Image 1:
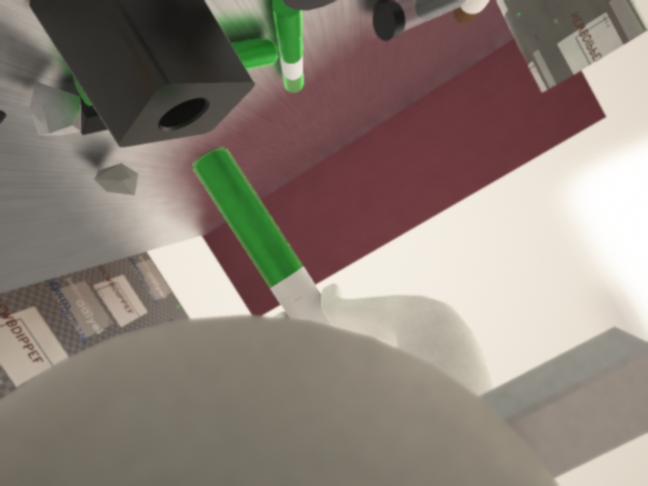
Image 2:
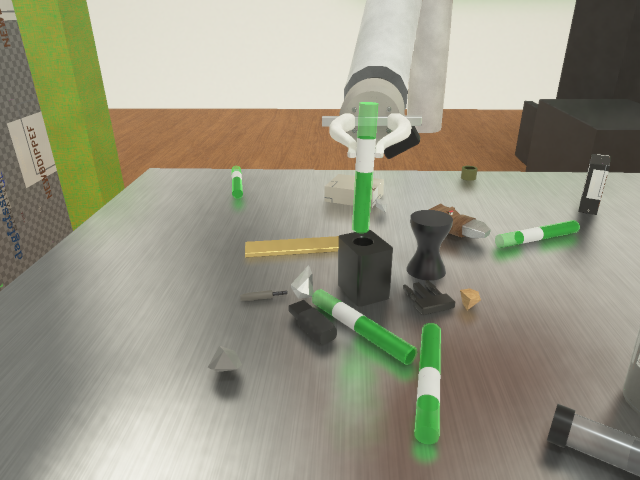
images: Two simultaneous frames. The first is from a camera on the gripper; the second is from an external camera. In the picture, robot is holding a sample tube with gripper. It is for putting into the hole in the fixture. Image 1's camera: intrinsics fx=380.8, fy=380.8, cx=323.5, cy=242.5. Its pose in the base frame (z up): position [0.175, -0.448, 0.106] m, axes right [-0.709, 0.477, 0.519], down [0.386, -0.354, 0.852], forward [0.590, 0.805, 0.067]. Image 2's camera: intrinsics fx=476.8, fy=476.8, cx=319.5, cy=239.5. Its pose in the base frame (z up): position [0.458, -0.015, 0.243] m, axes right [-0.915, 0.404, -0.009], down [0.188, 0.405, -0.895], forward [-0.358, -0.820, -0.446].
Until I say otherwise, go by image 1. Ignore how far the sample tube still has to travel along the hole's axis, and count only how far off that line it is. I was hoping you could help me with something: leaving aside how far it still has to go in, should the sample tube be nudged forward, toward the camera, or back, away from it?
forward

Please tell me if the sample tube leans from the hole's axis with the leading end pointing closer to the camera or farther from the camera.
farther

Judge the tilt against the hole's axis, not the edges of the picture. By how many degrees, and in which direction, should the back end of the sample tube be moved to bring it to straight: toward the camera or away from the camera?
3°, away from the camera

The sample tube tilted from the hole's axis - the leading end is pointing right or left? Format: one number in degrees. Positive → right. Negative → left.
-1

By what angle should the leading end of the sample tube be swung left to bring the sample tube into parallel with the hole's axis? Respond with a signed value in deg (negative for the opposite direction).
-1
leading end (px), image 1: (209,157)
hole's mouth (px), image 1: (184,115)
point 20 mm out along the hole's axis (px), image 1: (215,164)
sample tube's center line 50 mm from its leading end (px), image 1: (281,269)
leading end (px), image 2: (360,230)
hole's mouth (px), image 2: (363,240)
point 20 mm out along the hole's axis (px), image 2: (363,220)
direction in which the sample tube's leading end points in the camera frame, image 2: [-0.03, 0.92, 0.40]
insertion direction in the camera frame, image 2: [0.01, 0.89, 0.45]
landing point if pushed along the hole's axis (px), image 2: (359,245)
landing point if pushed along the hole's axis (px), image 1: (188,123)
